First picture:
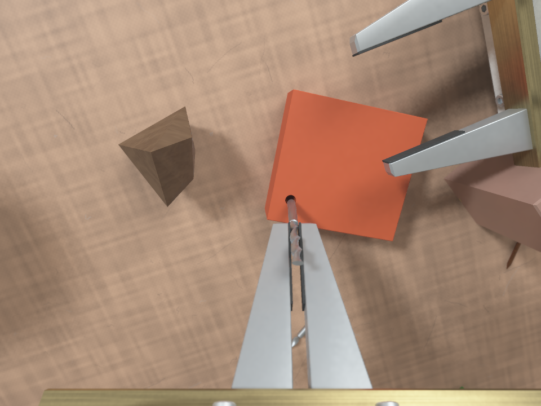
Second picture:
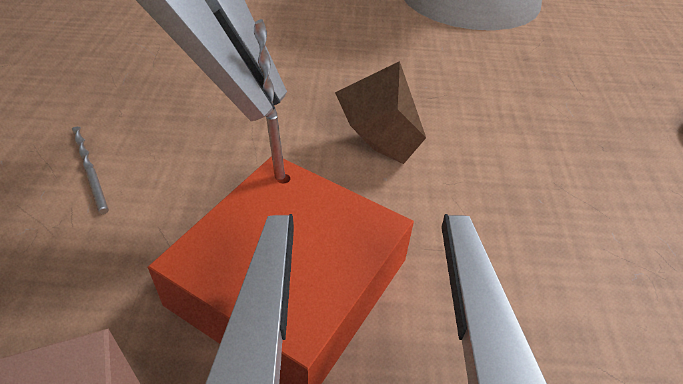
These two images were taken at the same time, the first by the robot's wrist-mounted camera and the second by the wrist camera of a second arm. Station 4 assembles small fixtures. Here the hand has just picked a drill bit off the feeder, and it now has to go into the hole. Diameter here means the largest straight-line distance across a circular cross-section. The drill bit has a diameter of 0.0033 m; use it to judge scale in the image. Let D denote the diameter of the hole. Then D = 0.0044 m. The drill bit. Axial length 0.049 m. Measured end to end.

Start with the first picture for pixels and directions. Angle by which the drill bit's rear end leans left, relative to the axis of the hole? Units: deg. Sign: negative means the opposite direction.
5

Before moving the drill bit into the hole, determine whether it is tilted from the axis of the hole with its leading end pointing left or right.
right

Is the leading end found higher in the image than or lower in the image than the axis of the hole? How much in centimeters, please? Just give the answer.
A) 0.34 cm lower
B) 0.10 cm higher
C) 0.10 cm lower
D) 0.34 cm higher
C

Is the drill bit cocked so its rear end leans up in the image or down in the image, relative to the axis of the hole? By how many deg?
down, 6°

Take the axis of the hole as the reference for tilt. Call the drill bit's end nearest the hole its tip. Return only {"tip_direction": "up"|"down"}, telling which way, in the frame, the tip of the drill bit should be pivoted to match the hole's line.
{"tip_direction": "down"}
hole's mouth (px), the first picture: (290, 200)
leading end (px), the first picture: (291, 202)
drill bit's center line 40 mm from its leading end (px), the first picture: (296, 247)
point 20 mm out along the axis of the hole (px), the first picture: (297, 212)
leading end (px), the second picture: (280, 177)
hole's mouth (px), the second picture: (283, 178)
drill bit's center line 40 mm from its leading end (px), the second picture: (263, 56)
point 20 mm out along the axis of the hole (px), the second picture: (280, 128)
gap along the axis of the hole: 0.03 cm
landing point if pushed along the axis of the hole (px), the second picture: (280, 178)
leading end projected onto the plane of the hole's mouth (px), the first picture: (291, 202)
